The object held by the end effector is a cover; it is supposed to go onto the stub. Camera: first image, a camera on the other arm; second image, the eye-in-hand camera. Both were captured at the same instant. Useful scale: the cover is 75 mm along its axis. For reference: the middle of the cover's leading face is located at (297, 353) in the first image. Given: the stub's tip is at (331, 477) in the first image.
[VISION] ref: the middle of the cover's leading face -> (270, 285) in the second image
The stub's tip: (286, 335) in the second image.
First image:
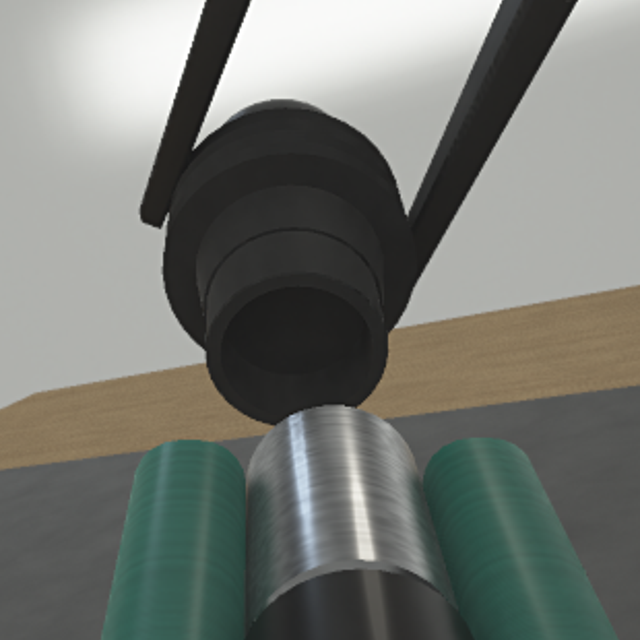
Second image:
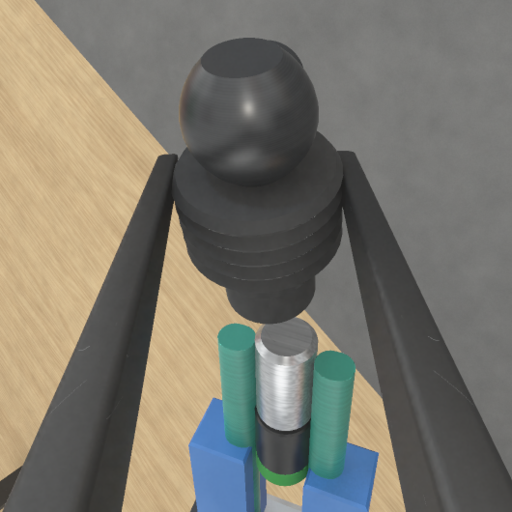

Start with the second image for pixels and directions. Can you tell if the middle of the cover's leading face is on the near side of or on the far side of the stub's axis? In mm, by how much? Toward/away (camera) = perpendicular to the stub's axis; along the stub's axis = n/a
near side, 4.4 mm
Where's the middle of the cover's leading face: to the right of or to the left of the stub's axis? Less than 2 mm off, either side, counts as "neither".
left
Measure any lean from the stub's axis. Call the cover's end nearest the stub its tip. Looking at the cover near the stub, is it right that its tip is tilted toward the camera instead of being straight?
No
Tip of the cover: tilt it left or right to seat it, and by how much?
Left by 4°
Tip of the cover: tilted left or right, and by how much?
Right by 4°
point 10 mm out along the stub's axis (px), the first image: (326, 440)
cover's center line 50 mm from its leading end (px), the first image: (283, 204)
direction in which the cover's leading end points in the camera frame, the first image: [0.01, 0.41, -0.91]
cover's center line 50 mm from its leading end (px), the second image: (254, 153)
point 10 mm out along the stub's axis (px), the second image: (286, 313)
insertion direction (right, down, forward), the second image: [0.00, 0.86, 0.50]
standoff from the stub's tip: 25.8 mm
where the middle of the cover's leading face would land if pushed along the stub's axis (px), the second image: (271, 346)
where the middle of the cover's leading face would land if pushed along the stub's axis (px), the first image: (304, 433)
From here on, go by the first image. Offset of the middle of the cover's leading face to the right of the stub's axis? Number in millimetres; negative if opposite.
-2.5
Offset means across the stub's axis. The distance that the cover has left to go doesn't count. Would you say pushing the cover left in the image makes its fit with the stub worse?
Yes
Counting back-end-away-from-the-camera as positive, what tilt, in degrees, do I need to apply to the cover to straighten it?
11 degrees
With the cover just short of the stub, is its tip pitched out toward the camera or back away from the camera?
Back away from the camera
